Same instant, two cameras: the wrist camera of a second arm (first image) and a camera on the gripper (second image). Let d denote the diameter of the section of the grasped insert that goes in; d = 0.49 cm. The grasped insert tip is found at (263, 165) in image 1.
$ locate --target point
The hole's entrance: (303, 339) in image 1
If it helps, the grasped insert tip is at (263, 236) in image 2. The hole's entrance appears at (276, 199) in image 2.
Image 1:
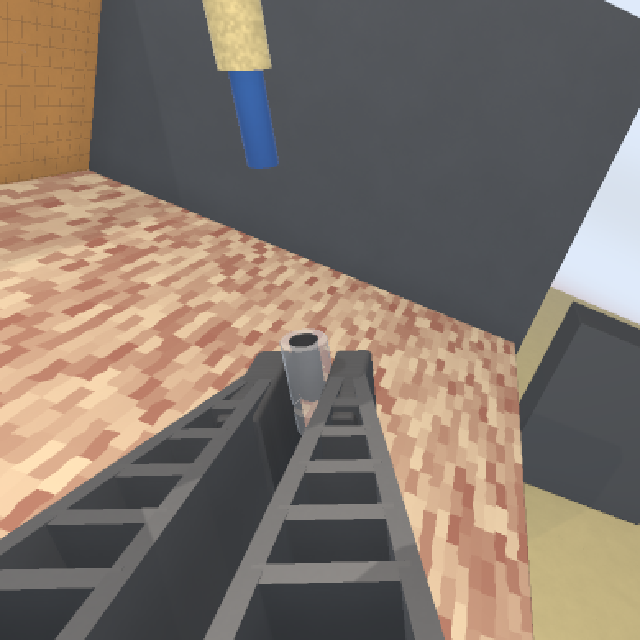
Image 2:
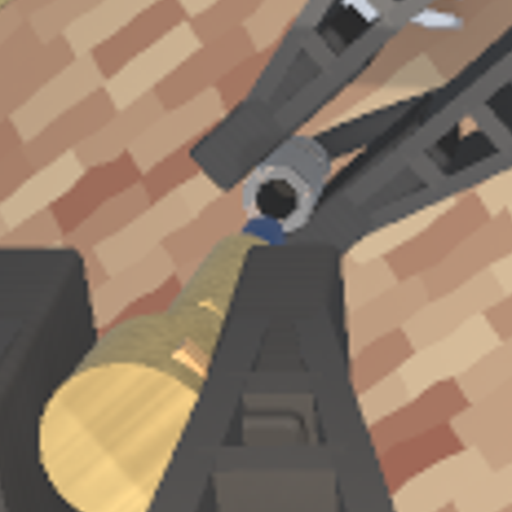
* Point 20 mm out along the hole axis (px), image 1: (286, 244)
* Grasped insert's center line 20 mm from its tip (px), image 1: (234, 15)
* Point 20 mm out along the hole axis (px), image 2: (253, 235)
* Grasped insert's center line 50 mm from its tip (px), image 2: (170, 385)
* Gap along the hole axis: 35 mm
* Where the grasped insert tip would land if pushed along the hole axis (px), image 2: (304, 172)
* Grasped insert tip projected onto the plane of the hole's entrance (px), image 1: (299, 353)
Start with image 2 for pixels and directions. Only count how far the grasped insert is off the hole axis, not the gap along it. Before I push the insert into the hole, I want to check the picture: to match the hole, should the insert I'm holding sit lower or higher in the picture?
lower
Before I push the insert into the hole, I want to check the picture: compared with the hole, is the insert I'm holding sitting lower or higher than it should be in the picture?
higher
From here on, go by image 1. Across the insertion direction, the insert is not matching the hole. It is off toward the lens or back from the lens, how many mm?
Toward the lens, 5 mm.
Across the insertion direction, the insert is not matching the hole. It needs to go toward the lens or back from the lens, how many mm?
Back from the lens, 5 mm.
